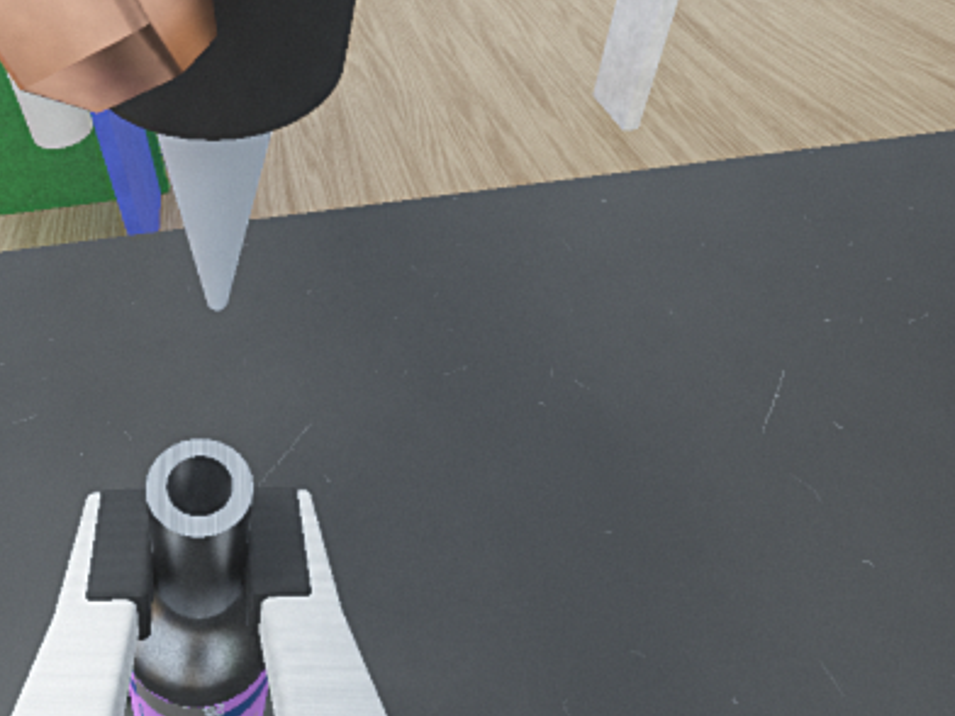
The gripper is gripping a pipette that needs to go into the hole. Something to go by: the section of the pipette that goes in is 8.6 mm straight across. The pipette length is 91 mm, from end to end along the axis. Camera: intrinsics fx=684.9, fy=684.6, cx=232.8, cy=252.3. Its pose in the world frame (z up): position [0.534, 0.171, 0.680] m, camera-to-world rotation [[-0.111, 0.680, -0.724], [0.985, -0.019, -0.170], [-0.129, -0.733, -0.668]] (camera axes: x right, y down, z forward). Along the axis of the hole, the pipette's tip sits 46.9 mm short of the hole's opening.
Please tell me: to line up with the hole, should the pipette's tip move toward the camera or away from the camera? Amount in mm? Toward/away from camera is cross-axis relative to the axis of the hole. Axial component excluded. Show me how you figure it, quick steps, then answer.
Leading end at [217, 301], hole at [199, 485]
Gap along the axis ≈ 46.9 mm
Pushed straight in, it lands at [210, 553]
Its miss has a component of 68.2 px toward the camera
Scale that way ≈ 6.89 px/mm
Offset = 68.2 / 6.89 = 9.9 mm
Answer: away, 9.9 mm
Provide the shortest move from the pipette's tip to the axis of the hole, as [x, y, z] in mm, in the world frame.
[-9.6, -3.0, 0.1]
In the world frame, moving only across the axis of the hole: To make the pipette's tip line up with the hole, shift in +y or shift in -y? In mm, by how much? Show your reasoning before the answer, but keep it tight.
Move right ≈ -1.7 mm, along [-0.13, 0.98, -0.16]
Move away from the camera ≈ 9.9 mm, along [-0.99, -0.13, -0.02]
y: -1.7 × 0.98 + 9.9 × -0.13 = -3.0 mm
Answer: -y, 3.0 mm
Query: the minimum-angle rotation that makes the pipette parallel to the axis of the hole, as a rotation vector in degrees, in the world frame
[0, -13, 2]
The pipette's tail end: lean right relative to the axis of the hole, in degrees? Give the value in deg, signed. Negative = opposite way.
-2
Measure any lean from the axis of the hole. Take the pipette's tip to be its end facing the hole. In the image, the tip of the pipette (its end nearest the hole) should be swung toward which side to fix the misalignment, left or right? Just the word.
left
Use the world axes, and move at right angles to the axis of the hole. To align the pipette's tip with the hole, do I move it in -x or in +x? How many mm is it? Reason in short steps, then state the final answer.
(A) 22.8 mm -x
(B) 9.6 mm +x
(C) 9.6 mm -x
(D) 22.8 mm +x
Move right ≈ -1.7 mm, along [-0.13, 0.98, -0.16]
Move away from the camera ≈ 9.9 mm, along [-0.99, -0.13, -0.02]
x: -1.7 × -0.13 + 9.9 × -0.99 = -9.6 mm
Answer: C
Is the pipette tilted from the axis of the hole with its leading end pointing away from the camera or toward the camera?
away
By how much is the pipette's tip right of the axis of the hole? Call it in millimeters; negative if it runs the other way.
1.7
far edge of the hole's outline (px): [200, 455]
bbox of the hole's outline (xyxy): [166, 455, 233, 516]
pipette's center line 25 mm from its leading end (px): [213, 73]
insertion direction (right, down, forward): [-0.03, 0.76, 0.65]
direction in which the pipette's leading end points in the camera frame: [-0.01, 0.59, 0.81]
